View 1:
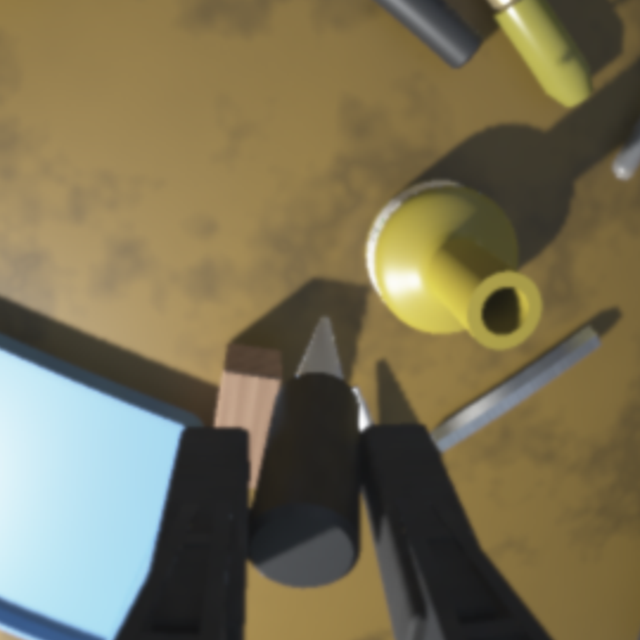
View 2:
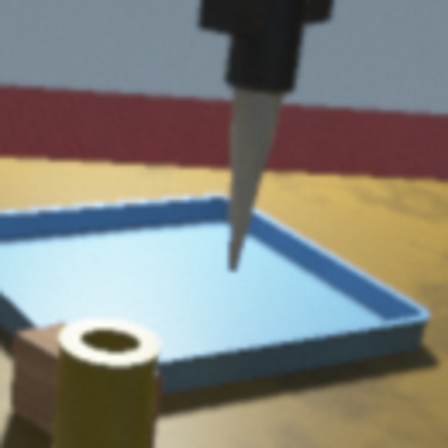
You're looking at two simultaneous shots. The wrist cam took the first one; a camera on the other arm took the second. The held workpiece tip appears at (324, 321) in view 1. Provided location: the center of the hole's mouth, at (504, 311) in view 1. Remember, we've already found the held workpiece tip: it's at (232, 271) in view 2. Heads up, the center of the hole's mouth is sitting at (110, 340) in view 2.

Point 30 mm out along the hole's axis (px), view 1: (557, 359)
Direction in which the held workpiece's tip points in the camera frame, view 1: [0.14, -0.33, 0.94]
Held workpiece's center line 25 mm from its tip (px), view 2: (250, 149)
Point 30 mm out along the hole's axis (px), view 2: (126, 181)
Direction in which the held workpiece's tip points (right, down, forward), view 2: [-0.11, 0.91, 0.40]
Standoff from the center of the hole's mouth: 3.0 mm
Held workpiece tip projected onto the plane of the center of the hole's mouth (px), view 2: (230, 284)
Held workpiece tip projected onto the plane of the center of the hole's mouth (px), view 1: (323, 317)
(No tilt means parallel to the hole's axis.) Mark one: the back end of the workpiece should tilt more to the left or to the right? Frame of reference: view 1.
right
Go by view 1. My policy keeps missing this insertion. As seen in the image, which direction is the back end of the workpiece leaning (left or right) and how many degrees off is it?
Left, 7 degrees
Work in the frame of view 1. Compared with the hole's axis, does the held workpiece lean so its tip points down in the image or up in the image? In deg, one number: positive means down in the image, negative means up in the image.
-5
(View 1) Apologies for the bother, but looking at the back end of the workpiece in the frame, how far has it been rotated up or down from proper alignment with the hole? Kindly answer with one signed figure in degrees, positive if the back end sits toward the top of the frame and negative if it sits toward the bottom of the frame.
-5°
